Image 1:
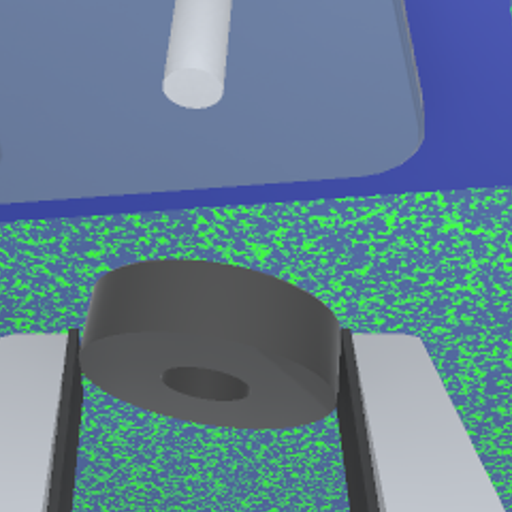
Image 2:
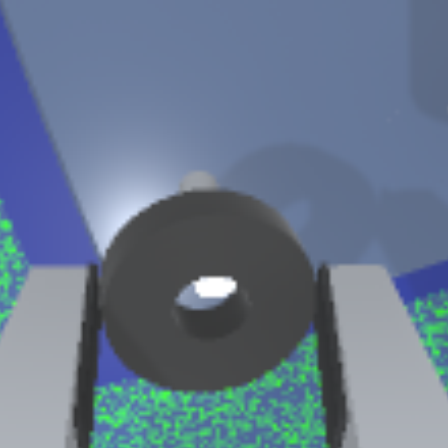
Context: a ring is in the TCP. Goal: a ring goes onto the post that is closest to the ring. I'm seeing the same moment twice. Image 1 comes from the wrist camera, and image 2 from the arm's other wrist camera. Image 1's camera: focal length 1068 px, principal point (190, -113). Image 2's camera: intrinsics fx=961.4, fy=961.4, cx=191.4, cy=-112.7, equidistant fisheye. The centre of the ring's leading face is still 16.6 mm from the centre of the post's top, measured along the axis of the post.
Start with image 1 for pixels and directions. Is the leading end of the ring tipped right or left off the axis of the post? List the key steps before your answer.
Leading end at (215, 313)
10 mm back along its center line: (200, 418)
If it were straight, that would be at (206, 413)
The difference has a component of 5.3 px left
At about 10.63 px/mm, that's 5.3 / 10.63 = 0.5 mm
Its tail end leans asin(0.5 / 10) = 3° that way, so its leading end points right
Answer: Right

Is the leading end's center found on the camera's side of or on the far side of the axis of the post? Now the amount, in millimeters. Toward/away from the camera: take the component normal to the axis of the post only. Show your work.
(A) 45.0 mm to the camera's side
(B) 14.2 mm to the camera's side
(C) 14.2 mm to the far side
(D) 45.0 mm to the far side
Image 1: leading end at (215, 313), post at (192, 88)
Image 2: leading end at (202, 279), post at (216, 281)
Let g be the gap along the axis, d the offset away from image 1's camera, and s the offset to the right in image 1
s ≈ 4.6 mm
In image 1 it looks 21.8 mm out along the axis: 0.77 g + 0.64 d - 0.02 s = 21.8
In image 2 it looks -0.6 mm out along the axis: 0.65 g - 0.75 d - 0.16 s = -0.6
Solving: g = 16.6 mm, d = 14.2 mm
Answer: C

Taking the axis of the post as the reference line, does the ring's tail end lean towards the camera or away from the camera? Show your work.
If it were straight, the ring would be seen about 61° from end-on
It's seen about 69° from end-on
Its tail end leans 69 - 61 = 8° away from the camera, so its leading end points towards the camera
Answer: Away

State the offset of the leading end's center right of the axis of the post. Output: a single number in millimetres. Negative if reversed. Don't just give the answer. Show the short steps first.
Leading end at (215, 313), post at (192, 88)
Gap along the axis ≈ 16.6 mm
Pushed straight on, it lands at (226, 175)
Its miss has a component of 42.4 px right
Scale that way ≈ 9.19 px/mm
Offset = 42.4 / 9.19 = 4.6 mm
Answer: 4.6
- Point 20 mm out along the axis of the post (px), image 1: (171, 260)
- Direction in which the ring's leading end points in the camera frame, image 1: [0.15, -0.73, 0.67]
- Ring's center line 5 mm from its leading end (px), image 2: (209, 300)
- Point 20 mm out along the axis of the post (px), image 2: (234, 377)
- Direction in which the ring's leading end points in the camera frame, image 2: [-0.15, -0.14, 0.98]
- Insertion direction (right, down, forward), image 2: [-0.10, -0.28, 0.96]
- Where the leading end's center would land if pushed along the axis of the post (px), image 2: (189, 202)
